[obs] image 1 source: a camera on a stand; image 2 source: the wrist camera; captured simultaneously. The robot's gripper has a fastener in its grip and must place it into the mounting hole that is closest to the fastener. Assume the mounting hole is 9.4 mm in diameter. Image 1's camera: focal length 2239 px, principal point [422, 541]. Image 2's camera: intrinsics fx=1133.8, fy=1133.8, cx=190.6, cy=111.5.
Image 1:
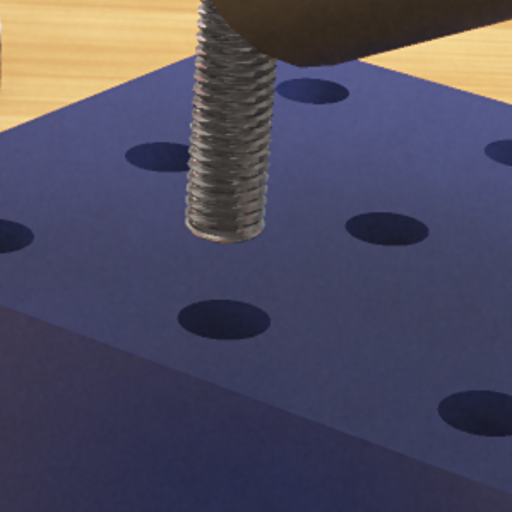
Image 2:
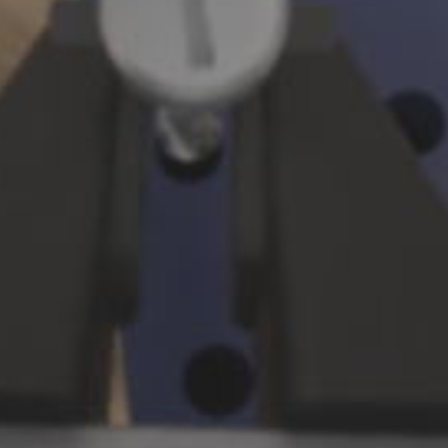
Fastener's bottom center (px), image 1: [224, 227]
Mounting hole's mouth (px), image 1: [224, 319]
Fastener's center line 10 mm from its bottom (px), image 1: [230, 132]
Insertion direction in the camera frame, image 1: [-0.08, 0.85, 0.51]
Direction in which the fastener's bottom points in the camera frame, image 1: [-0.11, 0.84, 0.53]
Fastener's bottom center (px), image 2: [189, 130]
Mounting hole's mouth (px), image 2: [189, 149]
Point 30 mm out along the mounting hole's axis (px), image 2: [190, 94]
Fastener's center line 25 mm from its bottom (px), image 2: [191, 87]
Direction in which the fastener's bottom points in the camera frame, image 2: [-0.01, 0.20, 0.98]
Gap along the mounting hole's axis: 9.8 mm
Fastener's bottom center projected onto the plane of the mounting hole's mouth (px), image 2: [189, 145]
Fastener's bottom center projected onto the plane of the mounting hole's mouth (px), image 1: [220, 317]
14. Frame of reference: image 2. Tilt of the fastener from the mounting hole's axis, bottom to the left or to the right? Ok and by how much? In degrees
0 deg
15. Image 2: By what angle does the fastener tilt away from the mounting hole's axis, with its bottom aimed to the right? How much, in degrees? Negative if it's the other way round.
0
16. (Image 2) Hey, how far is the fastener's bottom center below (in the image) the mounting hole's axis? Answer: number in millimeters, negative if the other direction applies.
-0.5
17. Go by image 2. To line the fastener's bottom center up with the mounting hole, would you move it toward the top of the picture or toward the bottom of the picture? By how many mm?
Down, 0.5 mm
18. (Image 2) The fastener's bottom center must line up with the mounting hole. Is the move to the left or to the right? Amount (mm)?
0.0 mm
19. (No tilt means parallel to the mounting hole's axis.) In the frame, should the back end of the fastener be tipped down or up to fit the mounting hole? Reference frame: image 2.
up
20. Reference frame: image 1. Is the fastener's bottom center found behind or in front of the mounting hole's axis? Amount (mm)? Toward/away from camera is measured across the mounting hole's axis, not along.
Behind, 0.4 mm
